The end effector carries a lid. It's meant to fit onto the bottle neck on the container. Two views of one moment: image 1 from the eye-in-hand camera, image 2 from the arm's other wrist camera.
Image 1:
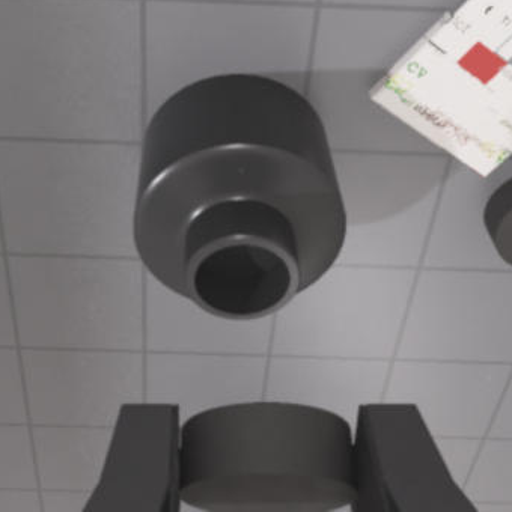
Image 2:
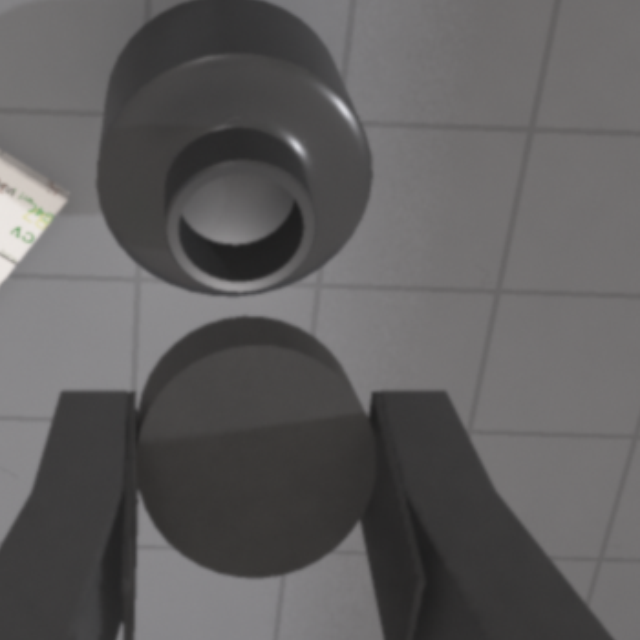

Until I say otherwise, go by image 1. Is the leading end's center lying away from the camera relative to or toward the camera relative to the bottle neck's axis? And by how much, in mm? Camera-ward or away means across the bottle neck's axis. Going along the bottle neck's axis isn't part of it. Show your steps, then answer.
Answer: Image 1: leading end at [265, 430], bottle neck at [242, 281]
Image 2: leading end at [247, 423], bottle neck at [241, 229]
Let g be the gap along the axis, d the offset away from image 1's camera, and s the offset to the right in image 1
s ≈ 2.7 mm
In image 1 it looks 27.6 mm out along the axis: 0.7 g + 0.71 d - 0.01 s = 27.6
In image 2 it looks 26.9 mm out along the axis: 0.54 g - 0.84 d - 0.06 s = 26.9
Solving: g = 43.7 mm, d = -4.1 mm
So: toward, 4.1 mm
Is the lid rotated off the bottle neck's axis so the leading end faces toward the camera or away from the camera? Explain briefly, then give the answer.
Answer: If it were straight, the lid would be seen about 55° from end-on
It's seen about 73° from end-on
Its back end leans 73 - 55 = 18° away from the camera, so its leading end points toward the camera
So: toward
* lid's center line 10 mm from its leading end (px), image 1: [267, 488]
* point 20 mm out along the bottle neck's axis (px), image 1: [246, 346]
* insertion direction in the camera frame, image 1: [0.00, -0.56, 0.83]
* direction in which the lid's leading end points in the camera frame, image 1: [0.02, -0.79, 0.61]
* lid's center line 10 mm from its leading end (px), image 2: [255, 457]
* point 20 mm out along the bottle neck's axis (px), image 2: [250, 296]
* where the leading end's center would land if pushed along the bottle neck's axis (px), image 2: [227, 250]
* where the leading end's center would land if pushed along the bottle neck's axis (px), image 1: [252, 267]
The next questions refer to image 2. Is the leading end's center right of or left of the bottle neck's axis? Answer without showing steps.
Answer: left
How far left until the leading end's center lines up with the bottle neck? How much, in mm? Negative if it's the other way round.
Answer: -2.9
